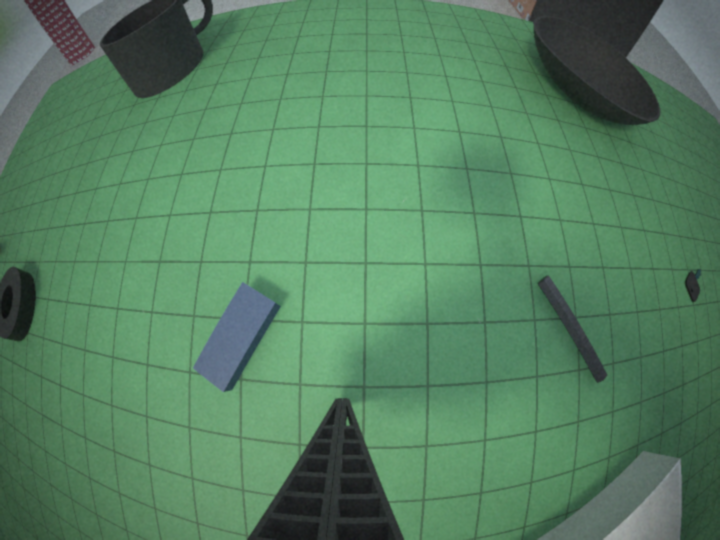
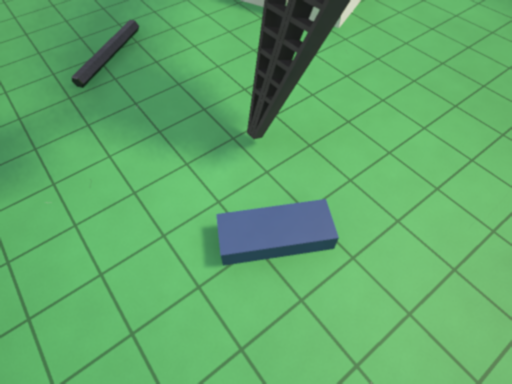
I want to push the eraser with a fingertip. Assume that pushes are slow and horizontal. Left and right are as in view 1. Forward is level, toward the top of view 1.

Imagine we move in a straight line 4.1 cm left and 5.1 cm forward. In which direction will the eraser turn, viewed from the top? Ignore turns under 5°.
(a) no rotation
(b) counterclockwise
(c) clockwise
b

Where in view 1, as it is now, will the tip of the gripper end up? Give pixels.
(265, 303)

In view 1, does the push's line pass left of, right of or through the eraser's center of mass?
Right of it
